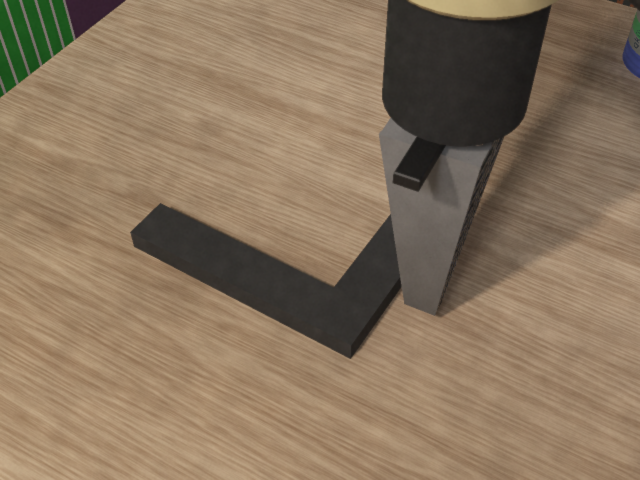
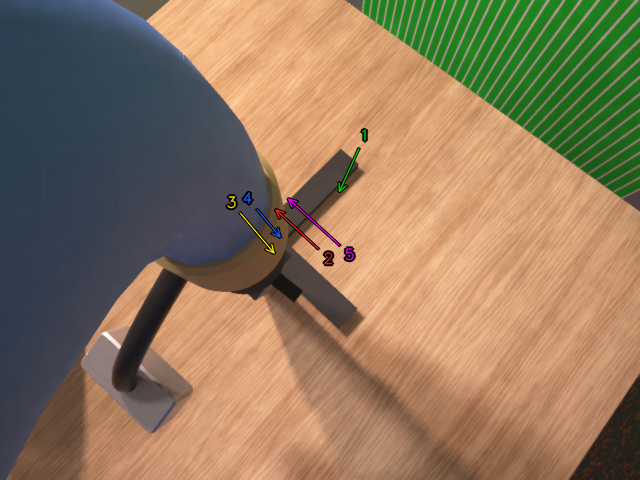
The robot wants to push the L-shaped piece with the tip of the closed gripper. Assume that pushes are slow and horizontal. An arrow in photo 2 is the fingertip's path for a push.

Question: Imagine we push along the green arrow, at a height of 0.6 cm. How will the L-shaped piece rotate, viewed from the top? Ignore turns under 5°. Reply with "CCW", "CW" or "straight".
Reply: straight
